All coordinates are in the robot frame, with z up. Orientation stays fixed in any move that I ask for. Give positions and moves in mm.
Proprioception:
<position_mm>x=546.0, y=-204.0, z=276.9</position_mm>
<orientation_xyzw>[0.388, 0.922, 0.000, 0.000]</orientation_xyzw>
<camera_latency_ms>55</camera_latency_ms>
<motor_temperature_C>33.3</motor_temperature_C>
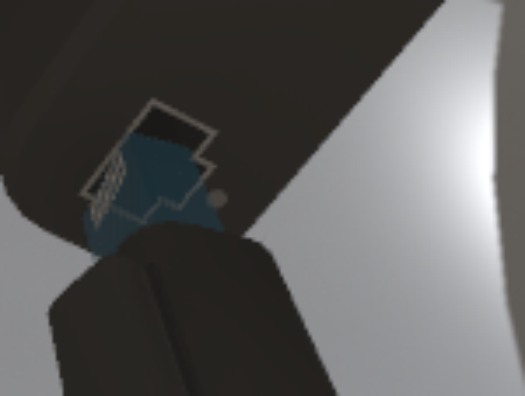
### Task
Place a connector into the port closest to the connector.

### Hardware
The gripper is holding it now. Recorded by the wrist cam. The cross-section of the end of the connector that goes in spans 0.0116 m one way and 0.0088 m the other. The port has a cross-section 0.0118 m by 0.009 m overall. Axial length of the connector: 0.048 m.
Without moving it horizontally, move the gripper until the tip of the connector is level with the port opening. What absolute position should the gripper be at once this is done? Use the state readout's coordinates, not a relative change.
x=546.0, y=-204.0, z=276.3
